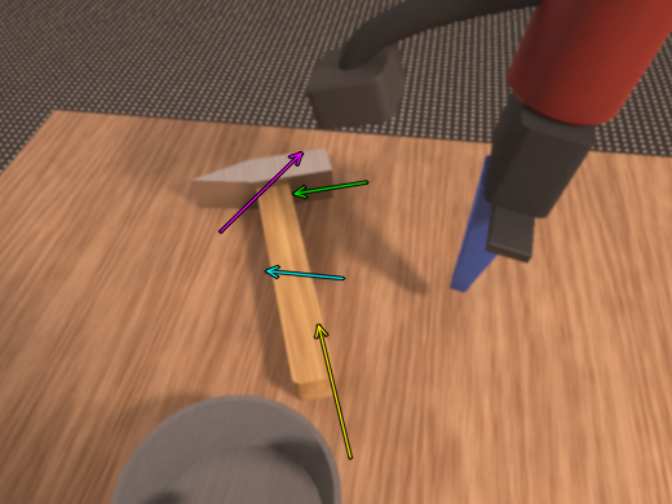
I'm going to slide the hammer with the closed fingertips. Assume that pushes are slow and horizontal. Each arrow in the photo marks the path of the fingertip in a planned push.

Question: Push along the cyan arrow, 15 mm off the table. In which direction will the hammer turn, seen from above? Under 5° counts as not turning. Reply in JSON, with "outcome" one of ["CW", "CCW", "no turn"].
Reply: {"outcome": "CW"}
